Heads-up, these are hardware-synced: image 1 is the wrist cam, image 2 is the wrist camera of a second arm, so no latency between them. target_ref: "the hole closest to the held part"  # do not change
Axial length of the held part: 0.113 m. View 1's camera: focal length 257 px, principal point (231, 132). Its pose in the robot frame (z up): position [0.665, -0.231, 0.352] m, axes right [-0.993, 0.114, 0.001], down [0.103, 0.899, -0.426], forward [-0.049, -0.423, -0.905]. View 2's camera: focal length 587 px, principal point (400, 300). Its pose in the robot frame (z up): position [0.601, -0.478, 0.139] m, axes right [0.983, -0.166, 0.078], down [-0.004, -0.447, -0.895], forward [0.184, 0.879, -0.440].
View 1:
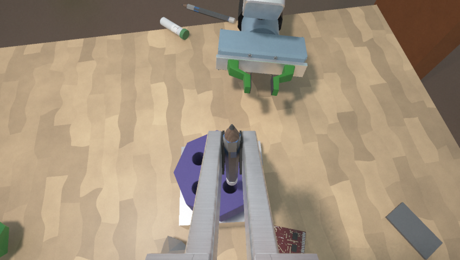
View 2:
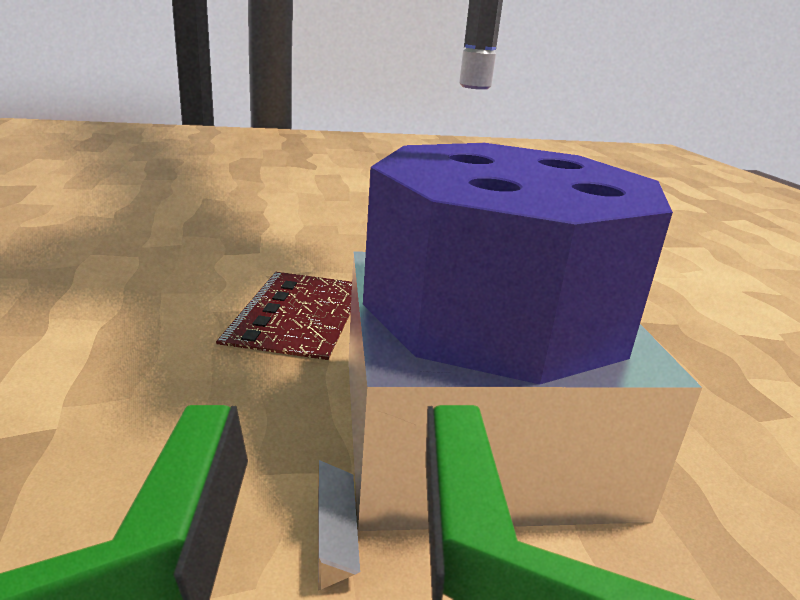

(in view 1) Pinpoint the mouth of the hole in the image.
(230, 186)
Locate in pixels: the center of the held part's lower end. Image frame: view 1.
(231, 180)
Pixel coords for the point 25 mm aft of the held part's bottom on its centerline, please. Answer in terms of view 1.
(231, 172)
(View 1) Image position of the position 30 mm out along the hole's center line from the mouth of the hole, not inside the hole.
(230, 178)
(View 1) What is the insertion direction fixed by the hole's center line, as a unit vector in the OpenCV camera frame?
[0.00, 0.43, 0.90]
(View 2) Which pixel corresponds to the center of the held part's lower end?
(474, 87)
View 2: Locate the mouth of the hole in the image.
(471, 158)
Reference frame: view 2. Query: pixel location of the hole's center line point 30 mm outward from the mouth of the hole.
(484, 60)
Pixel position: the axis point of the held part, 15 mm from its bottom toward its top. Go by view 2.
(481, 35)
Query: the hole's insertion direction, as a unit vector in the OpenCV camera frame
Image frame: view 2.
[-0.08, 0.89, 0.44]
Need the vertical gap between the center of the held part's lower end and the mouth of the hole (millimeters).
22.0
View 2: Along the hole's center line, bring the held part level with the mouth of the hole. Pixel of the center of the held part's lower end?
(466, 158)
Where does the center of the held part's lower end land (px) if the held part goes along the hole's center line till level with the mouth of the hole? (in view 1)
(231, 186)
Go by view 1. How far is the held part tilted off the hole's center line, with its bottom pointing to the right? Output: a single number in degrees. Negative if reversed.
0
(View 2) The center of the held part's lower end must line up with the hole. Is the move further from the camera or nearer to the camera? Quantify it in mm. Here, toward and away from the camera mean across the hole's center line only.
0.4 mm further
